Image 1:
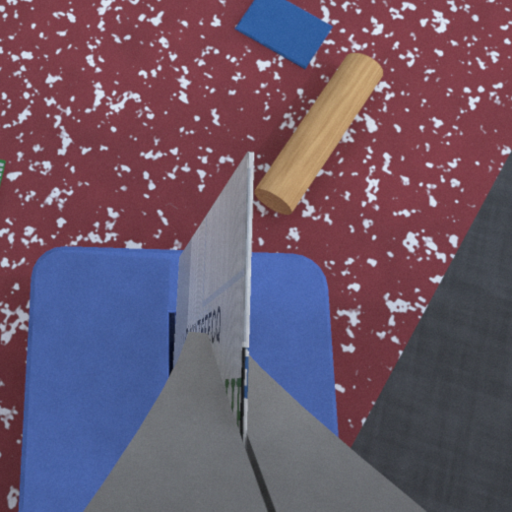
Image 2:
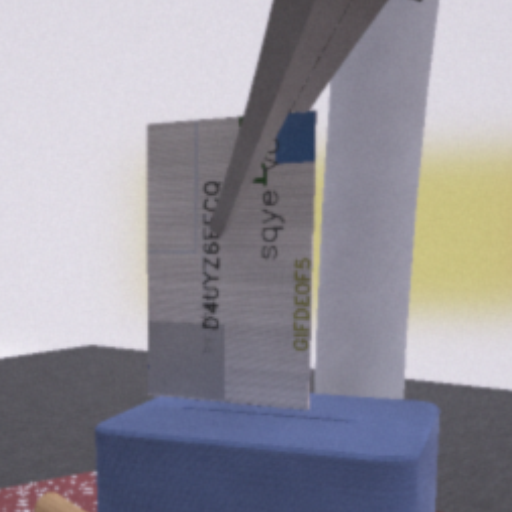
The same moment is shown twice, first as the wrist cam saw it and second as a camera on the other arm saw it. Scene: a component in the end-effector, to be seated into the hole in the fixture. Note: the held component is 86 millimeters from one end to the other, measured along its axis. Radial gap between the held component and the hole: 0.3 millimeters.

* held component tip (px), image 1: (174, 368)
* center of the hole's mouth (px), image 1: (172, 428)
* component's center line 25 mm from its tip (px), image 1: (187, 364)
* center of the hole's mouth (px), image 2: (266, 414)
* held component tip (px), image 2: (224, 402)
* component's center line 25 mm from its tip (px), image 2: (225, 322)
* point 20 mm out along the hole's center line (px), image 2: (267, 349)
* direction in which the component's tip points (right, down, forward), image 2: [0.00, 0.99, 0.16]
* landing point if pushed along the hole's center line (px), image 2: (224, 410)
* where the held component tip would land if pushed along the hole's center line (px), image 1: (173, 368)
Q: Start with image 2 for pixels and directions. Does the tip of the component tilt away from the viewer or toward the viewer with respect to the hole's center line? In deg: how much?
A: 0°
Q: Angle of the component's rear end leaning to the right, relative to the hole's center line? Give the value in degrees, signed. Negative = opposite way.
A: 0
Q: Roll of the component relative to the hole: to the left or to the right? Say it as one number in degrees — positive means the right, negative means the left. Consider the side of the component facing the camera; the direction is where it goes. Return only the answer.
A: -4
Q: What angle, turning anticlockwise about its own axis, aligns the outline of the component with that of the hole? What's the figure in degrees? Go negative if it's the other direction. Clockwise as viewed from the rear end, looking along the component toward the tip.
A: 4
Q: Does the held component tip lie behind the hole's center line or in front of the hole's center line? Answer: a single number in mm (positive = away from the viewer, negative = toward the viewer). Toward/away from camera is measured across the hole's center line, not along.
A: 4.5
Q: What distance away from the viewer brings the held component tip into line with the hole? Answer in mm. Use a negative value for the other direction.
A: -4.5
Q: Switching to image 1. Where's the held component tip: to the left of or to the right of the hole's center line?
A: right
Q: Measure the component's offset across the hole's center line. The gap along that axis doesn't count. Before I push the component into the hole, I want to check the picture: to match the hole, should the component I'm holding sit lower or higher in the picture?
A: lower
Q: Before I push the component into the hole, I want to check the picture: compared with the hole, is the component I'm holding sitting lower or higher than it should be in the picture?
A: higher
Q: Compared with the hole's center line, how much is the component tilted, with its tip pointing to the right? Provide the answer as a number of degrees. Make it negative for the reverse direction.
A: 0
